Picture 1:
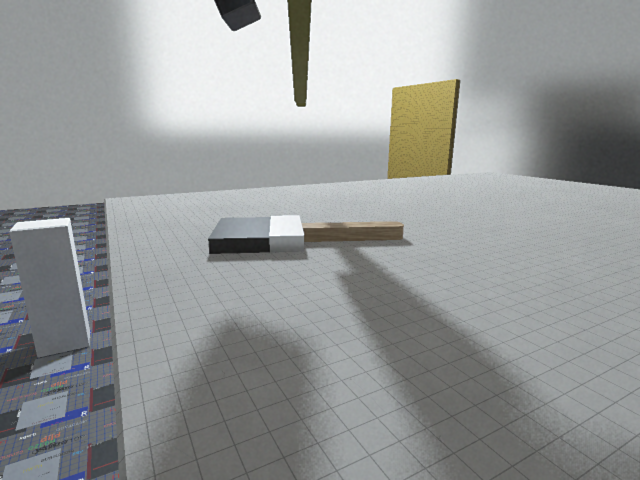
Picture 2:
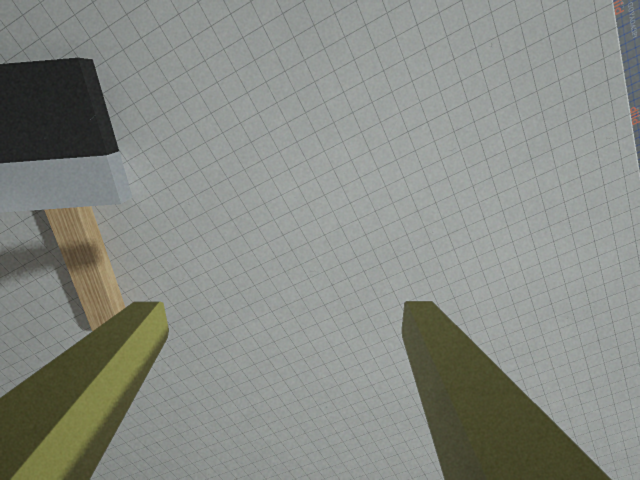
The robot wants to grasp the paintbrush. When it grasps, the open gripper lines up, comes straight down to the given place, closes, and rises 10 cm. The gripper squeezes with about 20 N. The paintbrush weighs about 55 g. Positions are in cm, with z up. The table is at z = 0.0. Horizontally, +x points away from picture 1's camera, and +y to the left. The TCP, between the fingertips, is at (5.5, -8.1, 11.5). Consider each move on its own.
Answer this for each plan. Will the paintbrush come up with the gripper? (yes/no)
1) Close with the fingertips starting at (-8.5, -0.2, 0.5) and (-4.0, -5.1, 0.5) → no
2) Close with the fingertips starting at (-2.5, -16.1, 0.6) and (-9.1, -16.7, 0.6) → yes
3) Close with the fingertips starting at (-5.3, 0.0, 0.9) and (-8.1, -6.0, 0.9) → no
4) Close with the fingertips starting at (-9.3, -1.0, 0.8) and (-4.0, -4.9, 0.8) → no
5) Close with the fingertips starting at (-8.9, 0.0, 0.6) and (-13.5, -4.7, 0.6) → no
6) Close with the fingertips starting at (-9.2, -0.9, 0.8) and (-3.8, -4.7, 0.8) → no
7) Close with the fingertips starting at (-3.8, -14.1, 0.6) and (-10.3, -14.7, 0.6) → yes
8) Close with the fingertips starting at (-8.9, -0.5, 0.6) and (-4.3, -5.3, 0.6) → no
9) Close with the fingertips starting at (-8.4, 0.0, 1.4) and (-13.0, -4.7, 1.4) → no
